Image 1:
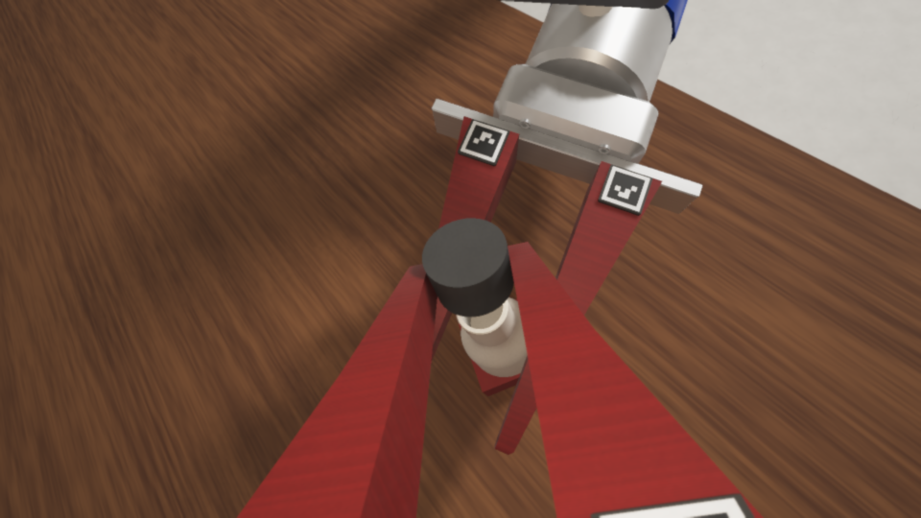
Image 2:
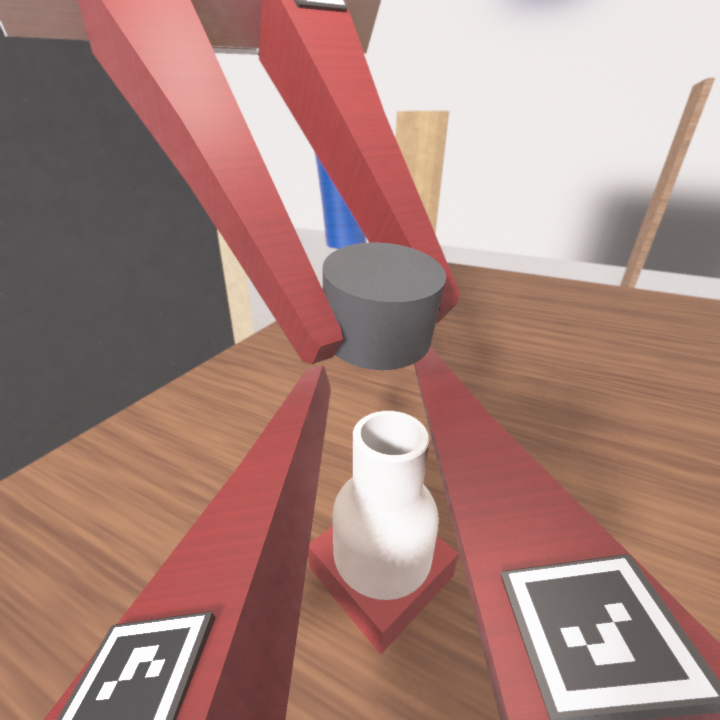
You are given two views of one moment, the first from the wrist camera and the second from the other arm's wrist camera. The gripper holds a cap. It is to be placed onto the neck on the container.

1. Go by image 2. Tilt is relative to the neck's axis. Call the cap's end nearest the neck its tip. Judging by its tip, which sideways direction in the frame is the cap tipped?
Left
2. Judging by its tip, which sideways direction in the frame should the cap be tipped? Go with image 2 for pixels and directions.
Right
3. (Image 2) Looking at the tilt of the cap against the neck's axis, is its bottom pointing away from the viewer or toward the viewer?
Away
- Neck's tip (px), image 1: (481, 307)
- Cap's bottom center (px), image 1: (474, 283)
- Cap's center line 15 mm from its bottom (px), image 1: (465, 256)
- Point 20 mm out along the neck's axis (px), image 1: (469, 289)
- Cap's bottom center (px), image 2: (376, 334)
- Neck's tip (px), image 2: (391, 433)
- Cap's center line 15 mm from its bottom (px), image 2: (383, 280)
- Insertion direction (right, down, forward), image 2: [-0.02, 0.87, 0.49]
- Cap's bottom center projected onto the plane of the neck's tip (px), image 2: (372, 432)
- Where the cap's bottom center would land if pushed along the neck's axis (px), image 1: (493, 312)
